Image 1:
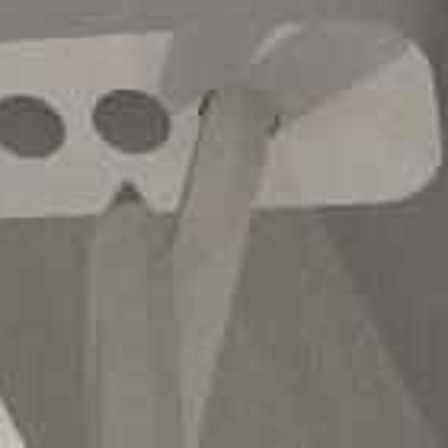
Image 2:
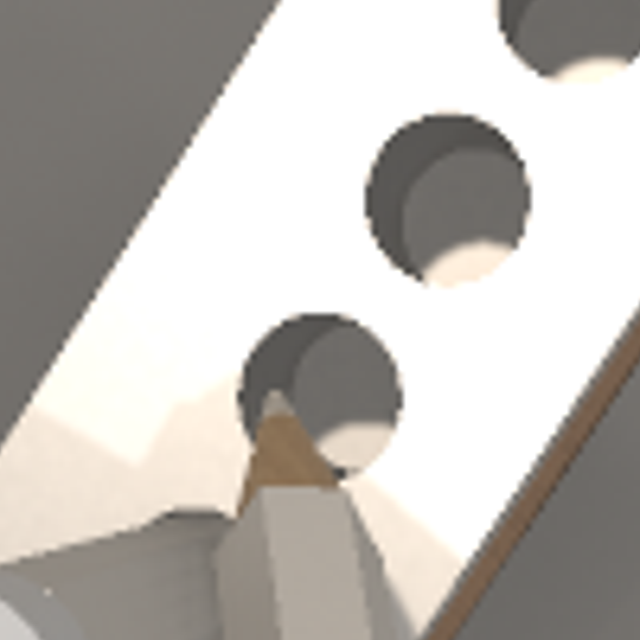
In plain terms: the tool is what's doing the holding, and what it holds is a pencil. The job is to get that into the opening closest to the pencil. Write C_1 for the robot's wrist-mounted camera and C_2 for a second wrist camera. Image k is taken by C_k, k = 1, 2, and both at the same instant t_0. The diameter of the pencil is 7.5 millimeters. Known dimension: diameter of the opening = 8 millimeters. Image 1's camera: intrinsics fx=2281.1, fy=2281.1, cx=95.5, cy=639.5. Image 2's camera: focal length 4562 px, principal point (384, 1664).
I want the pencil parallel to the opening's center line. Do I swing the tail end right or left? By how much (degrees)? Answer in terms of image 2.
Left, 8°
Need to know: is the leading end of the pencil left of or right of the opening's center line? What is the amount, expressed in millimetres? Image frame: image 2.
Left, 1.6 mm
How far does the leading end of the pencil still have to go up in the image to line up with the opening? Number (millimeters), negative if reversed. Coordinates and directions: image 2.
0.0
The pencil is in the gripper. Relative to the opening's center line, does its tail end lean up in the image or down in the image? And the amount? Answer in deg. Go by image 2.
Down, 24°
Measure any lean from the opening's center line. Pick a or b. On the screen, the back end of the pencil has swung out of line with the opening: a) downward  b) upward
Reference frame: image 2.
a
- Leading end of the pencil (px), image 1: (127, 182)
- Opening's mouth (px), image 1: (131, 121)
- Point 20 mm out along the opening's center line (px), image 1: (91, 254)
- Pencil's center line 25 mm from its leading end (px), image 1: (129, 269)
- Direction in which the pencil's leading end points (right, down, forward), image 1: [0.00, -0.49, 0.87]
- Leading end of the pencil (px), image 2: (275, 397)
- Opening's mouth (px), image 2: (320, 397)
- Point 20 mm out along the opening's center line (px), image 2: (288, 398)
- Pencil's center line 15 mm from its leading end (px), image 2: (296, 538)
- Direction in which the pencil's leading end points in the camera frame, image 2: [-0.08, -0.63, 0.77]
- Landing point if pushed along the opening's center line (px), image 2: (287, 397)
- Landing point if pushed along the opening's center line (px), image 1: (142, 131)
